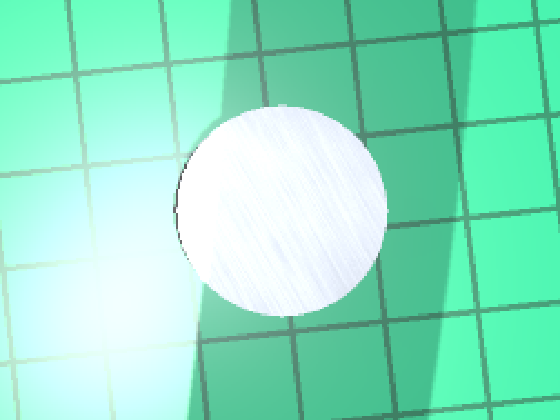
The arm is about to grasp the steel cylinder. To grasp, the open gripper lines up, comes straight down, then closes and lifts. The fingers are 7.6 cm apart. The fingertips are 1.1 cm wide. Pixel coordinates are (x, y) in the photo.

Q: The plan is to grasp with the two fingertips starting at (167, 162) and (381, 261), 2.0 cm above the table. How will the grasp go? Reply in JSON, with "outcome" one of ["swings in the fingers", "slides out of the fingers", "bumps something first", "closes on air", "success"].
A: {"outcome": "success"}
